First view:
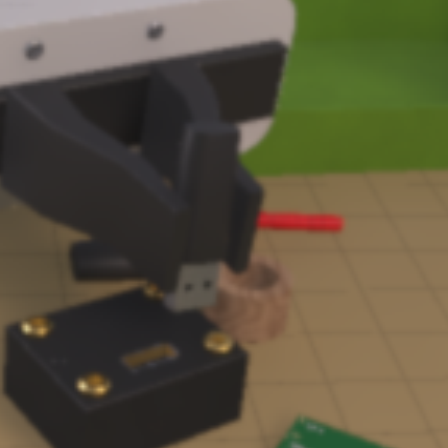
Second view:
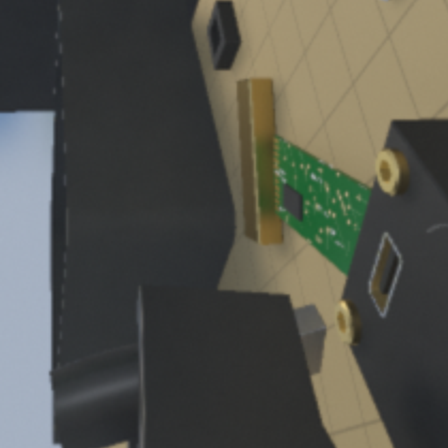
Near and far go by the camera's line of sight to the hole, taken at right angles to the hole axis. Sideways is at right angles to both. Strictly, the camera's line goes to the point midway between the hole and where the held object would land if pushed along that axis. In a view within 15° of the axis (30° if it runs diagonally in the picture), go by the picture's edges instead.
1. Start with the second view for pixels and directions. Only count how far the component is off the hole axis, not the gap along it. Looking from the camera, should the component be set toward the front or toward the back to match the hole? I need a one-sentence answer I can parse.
It should be set toward the front.
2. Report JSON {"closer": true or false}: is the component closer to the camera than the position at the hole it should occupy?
{"closer": false}
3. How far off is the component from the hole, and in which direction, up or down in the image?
8.4 mm down
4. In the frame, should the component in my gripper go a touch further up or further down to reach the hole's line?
up
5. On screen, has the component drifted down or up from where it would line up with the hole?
Down
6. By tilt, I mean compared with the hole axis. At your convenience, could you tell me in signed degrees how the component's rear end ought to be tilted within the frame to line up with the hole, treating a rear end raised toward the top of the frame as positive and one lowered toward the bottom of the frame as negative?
+10.2°
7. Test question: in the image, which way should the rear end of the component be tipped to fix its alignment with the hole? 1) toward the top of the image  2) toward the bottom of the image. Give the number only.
1
